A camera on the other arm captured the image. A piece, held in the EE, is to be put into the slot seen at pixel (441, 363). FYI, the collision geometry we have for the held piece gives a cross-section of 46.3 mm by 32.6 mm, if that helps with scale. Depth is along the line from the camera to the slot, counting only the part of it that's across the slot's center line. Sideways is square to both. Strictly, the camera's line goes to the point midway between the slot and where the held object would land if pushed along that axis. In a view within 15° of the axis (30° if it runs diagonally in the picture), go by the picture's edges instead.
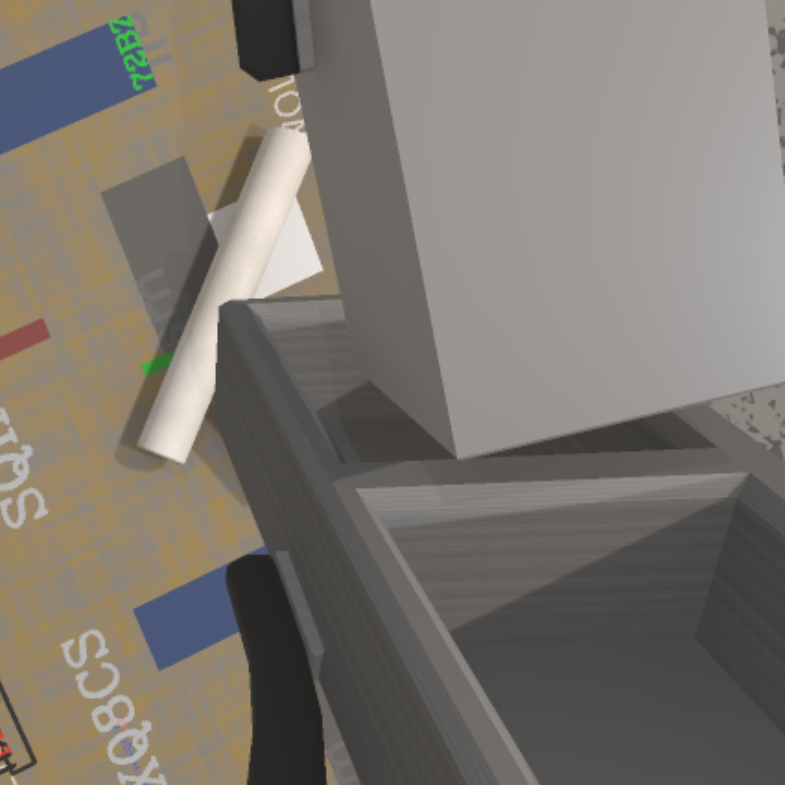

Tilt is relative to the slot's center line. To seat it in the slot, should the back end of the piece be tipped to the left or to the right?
right
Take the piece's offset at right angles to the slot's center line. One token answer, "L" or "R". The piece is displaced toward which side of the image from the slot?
R
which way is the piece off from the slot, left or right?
right
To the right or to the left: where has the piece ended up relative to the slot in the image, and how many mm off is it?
To the right, 11.5 mm
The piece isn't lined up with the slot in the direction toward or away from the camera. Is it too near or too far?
Too near
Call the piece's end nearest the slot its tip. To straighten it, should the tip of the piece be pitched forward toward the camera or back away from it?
The tip should be pitched back away from the camera.
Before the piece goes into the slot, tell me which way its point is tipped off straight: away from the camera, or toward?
Toward
